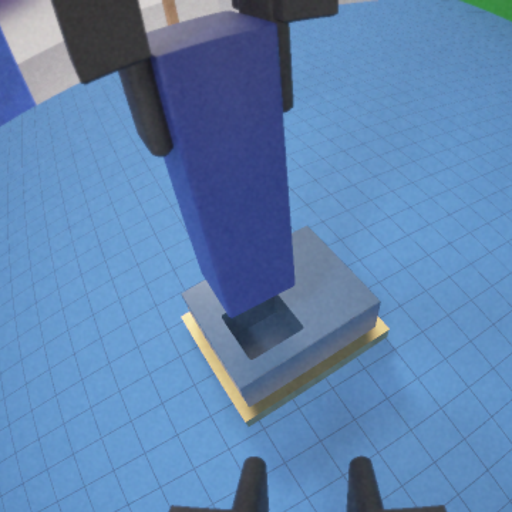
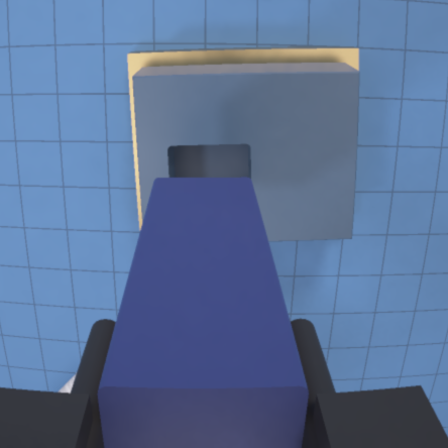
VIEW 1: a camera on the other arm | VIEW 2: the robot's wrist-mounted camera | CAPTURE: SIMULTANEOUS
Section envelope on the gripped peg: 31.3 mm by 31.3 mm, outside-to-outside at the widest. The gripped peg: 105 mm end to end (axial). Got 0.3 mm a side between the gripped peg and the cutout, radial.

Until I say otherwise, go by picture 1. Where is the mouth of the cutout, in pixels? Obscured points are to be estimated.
[261, 321]
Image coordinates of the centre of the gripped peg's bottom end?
[246, 277]
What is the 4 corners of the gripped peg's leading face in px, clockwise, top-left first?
[200, 270], [261, 241], [296, 284], [230, 319]
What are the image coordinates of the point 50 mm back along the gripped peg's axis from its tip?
[226, 183]
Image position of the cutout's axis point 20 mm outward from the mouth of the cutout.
[255, 299]
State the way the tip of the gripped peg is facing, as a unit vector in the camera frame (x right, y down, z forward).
[0.03, 0.51, 0.86]
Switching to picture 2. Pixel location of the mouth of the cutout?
[210, 184]
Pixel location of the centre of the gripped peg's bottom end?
[202, 223]
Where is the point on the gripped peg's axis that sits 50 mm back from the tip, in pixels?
[203, 299]
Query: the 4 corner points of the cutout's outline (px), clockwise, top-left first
[167, 145], [250, 143], [251, 221], [171, 222]
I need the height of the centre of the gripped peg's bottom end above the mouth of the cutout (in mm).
38.5 mm
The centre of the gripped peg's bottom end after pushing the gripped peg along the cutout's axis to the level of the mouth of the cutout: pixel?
[206, 184]
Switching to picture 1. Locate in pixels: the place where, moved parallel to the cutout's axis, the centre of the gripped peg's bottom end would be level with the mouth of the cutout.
[259, 323]
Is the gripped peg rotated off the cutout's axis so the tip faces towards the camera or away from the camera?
Towards
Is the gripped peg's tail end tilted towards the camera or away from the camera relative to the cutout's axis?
Away
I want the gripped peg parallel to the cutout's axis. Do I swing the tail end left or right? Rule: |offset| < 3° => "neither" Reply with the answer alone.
neither
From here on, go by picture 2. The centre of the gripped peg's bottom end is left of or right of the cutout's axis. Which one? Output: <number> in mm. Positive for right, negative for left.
-1.5
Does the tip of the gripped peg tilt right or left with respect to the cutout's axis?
Left
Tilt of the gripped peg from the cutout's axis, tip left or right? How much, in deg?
Left, 2°
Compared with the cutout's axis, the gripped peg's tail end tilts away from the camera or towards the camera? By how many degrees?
Towards, 2°
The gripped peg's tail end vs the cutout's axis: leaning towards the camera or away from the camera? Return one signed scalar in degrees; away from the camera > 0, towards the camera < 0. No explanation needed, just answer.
-2
